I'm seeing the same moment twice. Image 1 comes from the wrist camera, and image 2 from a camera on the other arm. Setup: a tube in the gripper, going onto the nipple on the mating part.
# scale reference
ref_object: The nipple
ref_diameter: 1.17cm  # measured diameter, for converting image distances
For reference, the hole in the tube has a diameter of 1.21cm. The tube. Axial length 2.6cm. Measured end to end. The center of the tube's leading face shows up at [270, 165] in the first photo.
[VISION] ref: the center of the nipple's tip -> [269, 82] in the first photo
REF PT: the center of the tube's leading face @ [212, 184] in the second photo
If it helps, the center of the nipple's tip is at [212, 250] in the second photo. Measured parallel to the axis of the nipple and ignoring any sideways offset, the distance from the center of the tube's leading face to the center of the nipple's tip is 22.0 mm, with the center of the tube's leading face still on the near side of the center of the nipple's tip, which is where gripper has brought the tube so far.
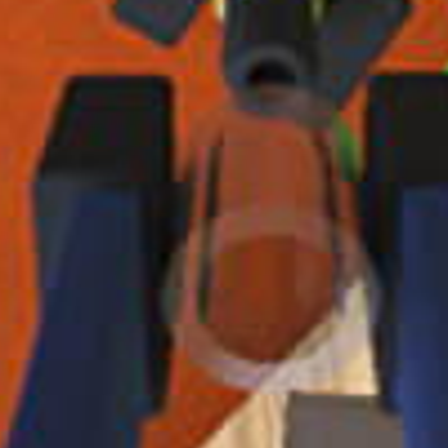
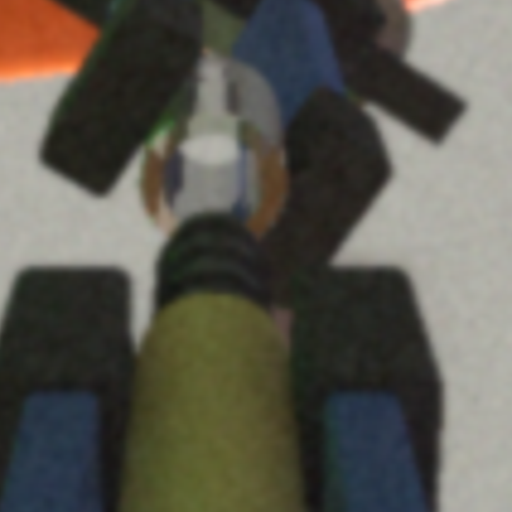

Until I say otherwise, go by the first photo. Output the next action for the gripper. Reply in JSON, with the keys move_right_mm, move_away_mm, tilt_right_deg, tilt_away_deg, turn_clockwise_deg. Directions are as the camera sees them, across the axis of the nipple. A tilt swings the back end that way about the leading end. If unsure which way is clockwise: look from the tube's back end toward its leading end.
{"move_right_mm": 0.1, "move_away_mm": 0.0, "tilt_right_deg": 0, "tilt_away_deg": 0, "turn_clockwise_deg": 0}
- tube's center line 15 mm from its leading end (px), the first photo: [270, 236]
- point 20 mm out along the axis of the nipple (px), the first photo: [270, 157]
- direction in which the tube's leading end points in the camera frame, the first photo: [0.01, -0.34, 0.94]
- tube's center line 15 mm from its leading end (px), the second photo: [213, 146]
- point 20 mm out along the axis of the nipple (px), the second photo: [212, 189]
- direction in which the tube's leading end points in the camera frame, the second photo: [0.00, 0.35, -0.94]
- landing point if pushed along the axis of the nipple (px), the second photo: [213, 251]
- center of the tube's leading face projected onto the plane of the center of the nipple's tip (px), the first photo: [269, 82]
